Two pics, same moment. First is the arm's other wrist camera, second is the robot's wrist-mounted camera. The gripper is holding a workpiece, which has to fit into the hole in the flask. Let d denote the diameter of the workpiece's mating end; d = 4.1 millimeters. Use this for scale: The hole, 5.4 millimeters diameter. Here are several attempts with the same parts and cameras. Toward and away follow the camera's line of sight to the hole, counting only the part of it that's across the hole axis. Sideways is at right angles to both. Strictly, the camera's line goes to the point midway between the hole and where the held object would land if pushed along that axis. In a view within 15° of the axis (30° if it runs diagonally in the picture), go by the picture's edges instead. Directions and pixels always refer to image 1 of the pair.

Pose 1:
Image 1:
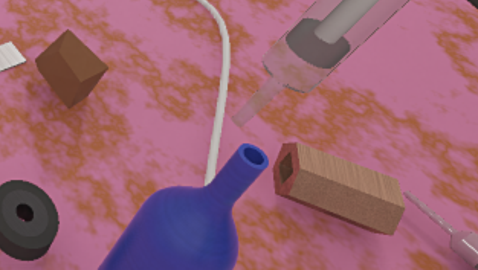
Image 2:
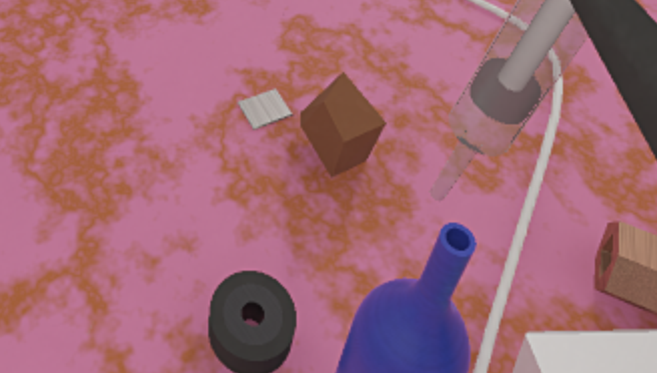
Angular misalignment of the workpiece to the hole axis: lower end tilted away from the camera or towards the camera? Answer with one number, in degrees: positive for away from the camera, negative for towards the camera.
-6
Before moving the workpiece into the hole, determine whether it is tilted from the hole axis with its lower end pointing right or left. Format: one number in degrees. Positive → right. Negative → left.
-5
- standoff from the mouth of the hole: 7 mm

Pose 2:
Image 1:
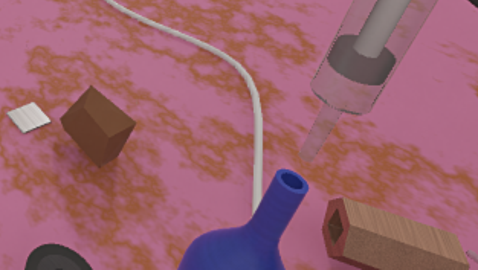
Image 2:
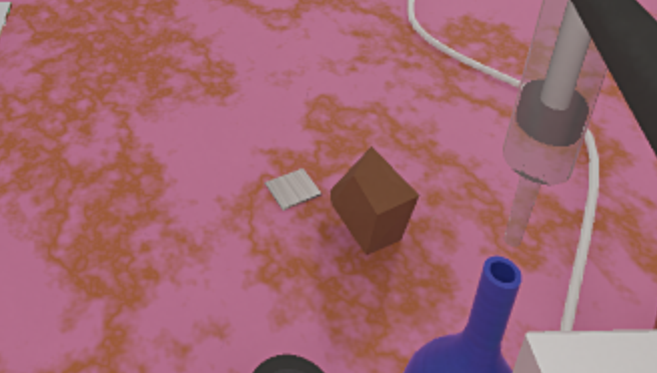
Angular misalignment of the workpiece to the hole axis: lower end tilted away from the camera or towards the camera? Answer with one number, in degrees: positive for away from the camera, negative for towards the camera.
0
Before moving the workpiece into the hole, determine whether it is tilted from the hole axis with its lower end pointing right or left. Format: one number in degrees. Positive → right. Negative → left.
0
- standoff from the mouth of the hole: 10 mm
